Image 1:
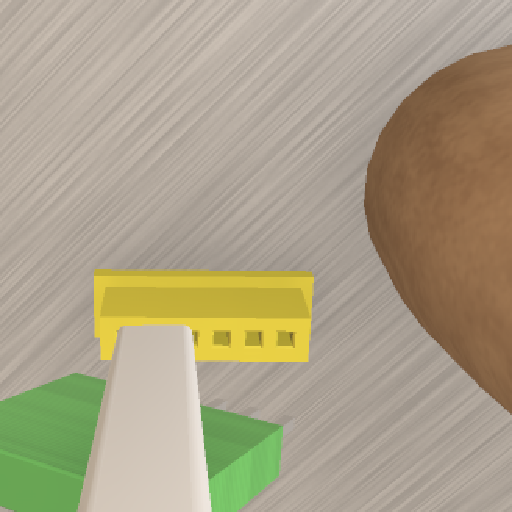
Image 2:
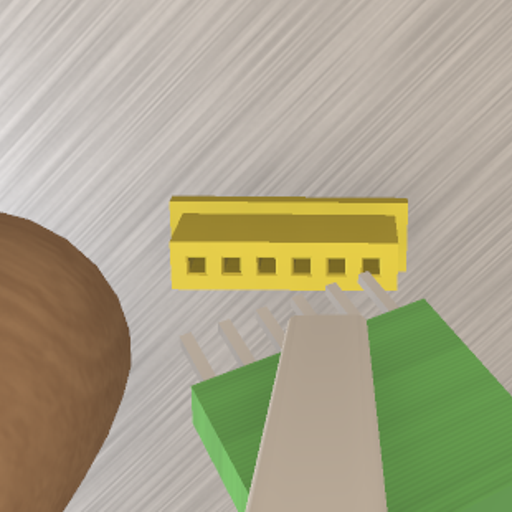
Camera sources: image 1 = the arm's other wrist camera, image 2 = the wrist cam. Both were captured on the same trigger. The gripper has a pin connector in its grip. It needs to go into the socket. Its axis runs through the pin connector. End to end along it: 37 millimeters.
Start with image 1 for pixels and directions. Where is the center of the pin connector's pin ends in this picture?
[205, 400]

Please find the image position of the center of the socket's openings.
[205, 339]

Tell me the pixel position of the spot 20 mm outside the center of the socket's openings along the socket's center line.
[209, 416]

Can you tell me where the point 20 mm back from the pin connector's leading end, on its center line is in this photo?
[127, 444]

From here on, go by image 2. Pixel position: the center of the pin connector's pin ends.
[278, 306]

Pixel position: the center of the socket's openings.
[284, 266]

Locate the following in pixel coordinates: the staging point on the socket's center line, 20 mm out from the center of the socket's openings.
[272, 338]

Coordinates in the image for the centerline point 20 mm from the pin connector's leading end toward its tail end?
[357, 417]

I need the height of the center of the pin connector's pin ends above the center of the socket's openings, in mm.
14.4

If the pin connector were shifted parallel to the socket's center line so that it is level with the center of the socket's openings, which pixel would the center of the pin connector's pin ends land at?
[286, 257]

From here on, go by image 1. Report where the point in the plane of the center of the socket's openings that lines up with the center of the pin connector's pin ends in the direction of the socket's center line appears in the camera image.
[202, 347]

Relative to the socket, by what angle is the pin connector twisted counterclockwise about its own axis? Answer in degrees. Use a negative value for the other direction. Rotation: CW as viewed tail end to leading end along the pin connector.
1

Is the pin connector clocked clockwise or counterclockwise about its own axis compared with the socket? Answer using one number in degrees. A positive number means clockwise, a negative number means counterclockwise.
-1

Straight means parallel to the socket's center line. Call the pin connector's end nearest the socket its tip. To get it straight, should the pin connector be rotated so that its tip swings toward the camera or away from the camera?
Toward the camera

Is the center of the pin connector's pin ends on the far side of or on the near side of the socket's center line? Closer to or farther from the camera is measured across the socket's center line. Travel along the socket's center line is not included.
Far side

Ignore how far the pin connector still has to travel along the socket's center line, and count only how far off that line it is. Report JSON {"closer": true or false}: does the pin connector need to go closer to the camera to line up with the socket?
{"closer": true}

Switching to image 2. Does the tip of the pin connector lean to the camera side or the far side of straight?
It leans to the camera side, by 12°.

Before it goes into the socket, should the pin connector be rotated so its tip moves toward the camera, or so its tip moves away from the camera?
It should be rotated so its tip moves away from the camera.
